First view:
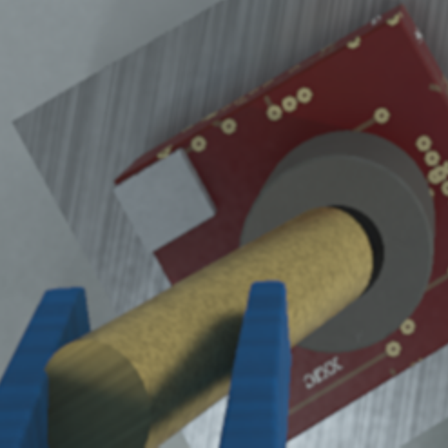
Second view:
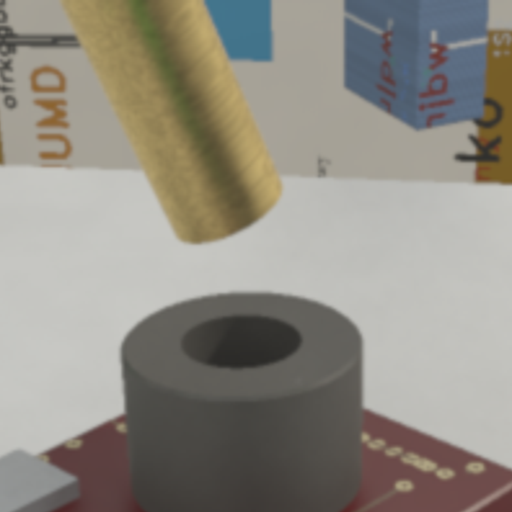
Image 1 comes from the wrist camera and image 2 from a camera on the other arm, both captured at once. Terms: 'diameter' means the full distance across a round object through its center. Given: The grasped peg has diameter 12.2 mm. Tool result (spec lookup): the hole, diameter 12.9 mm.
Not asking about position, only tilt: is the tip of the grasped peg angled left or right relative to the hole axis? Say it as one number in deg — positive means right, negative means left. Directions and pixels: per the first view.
20
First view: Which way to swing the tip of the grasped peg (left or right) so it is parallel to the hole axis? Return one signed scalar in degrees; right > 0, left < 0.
-20
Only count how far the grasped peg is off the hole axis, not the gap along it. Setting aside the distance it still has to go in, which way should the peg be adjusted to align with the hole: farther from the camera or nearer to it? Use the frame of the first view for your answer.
Farther
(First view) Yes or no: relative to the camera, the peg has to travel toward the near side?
No
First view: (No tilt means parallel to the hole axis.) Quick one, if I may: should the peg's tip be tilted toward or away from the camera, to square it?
Away
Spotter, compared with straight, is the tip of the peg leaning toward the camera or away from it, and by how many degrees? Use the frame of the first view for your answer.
Toward the camera, 8°
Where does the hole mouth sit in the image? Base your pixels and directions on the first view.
[336, 254]
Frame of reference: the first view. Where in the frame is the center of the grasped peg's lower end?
[326, 257]
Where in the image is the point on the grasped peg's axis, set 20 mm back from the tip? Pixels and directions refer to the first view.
[242, 312]
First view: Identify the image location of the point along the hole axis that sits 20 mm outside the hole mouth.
[321, 303]
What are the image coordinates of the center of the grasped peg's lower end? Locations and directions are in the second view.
[227, 207]
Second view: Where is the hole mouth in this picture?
[241, 341]
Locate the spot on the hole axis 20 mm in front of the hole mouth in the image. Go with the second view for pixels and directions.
[234, 157]
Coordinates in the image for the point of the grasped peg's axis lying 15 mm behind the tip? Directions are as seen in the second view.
[167, 79]
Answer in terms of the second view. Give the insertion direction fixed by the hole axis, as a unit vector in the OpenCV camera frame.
[0.05, 0.81, 0.58]
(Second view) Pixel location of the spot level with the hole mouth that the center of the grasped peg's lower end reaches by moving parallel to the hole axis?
[232, 327]
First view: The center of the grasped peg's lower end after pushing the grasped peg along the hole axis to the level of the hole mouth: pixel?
[335, 227]
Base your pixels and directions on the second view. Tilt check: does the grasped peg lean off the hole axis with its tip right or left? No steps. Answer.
right
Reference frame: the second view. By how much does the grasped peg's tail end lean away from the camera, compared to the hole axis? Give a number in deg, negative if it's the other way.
-7
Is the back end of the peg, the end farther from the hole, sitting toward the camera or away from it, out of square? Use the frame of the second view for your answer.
Toward the camera
